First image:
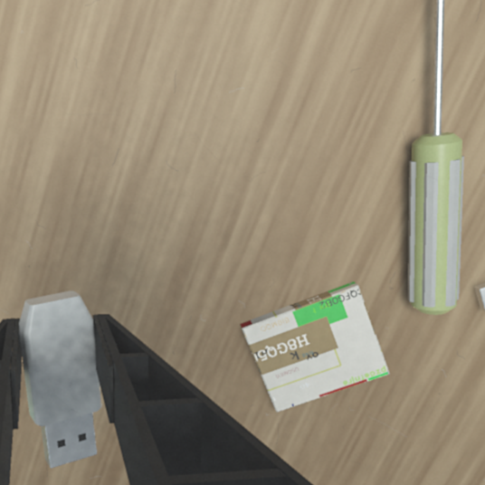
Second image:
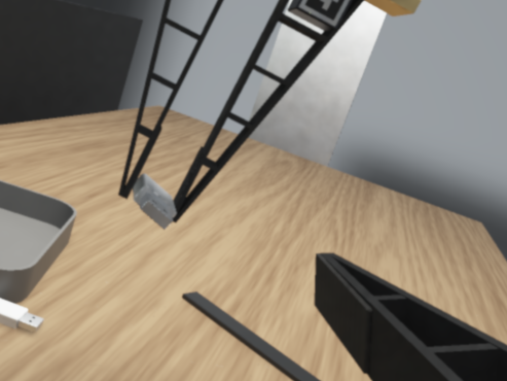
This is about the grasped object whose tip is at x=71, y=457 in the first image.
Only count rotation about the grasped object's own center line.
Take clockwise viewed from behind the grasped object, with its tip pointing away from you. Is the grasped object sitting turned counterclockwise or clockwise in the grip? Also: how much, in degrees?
15.9° counterclockwise
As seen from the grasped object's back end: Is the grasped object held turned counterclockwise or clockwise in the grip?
counterclockwise
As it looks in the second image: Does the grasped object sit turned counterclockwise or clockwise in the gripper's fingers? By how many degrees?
15.9° clockwise
